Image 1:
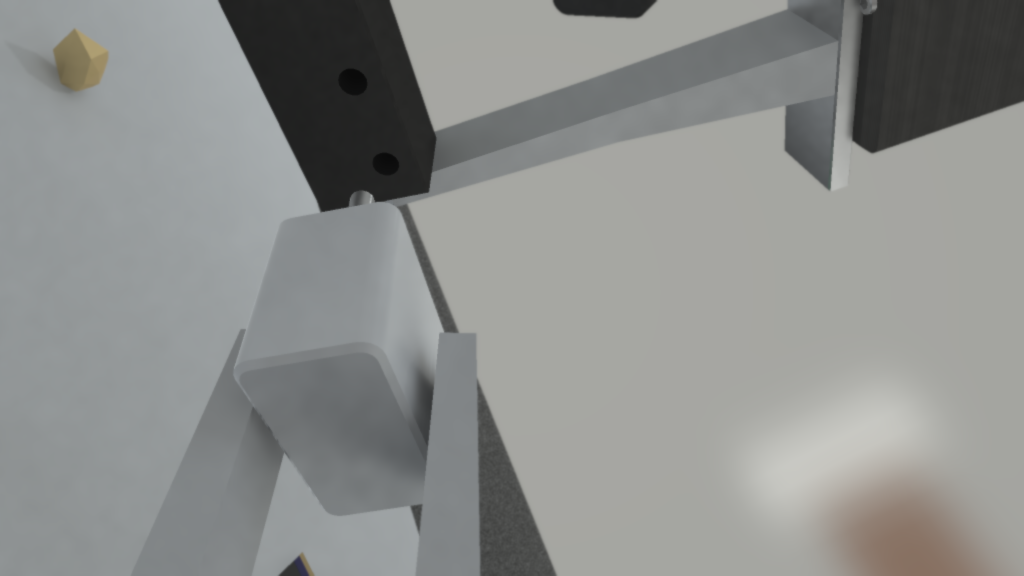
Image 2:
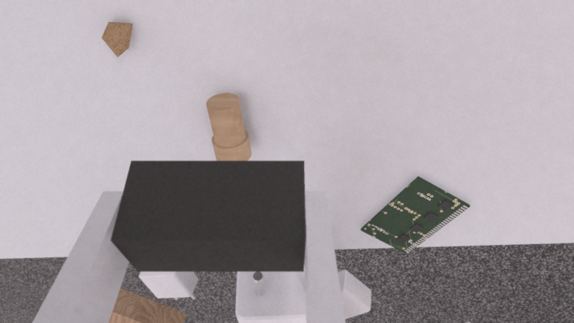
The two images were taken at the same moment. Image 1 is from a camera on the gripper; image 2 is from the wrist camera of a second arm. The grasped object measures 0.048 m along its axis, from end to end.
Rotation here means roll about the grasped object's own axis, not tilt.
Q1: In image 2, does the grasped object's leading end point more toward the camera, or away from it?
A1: Toward
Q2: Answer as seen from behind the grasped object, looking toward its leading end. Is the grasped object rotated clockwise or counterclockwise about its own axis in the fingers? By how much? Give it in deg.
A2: Counterclockwise, 12°
